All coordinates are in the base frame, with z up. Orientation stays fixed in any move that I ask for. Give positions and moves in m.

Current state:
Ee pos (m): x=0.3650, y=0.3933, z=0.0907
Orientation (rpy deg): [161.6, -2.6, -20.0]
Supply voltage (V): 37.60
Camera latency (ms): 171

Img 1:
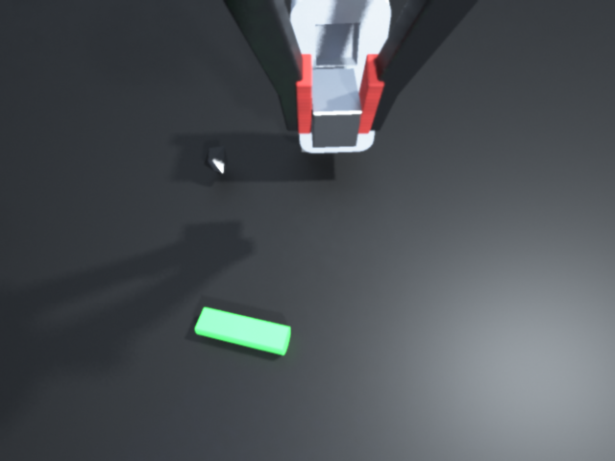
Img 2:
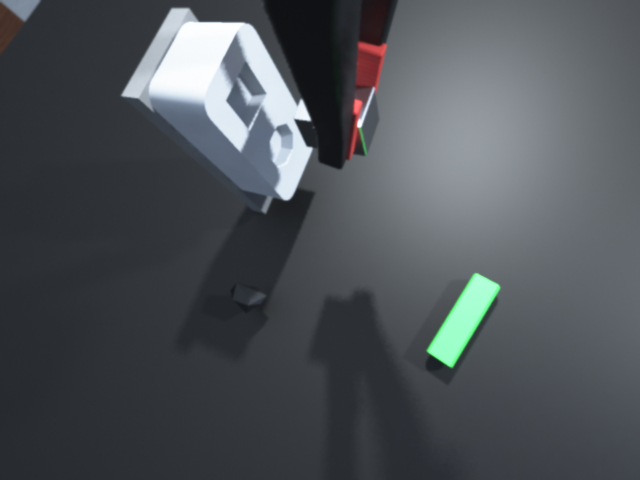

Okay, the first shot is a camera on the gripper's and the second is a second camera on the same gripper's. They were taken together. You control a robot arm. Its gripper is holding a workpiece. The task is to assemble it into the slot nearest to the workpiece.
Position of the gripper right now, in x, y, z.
x=0.3650, y=0.3933, z=0.0907
